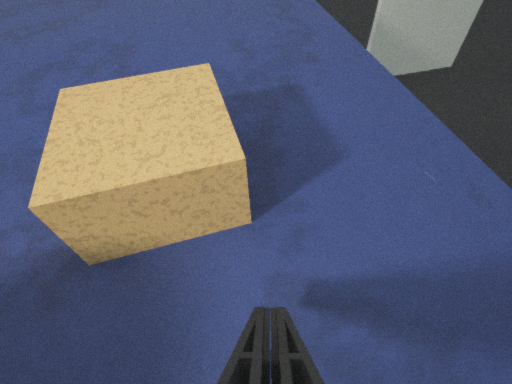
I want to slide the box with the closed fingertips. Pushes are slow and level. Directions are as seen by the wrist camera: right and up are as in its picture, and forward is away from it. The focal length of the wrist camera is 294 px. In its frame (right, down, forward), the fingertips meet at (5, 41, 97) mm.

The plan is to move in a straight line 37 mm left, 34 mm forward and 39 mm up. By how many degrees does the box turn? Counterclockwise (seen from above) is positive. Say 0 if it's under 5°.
0

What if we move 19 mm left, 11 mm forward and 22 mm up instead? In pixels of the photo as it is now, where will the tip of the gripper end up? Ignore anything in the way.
(216, 245)
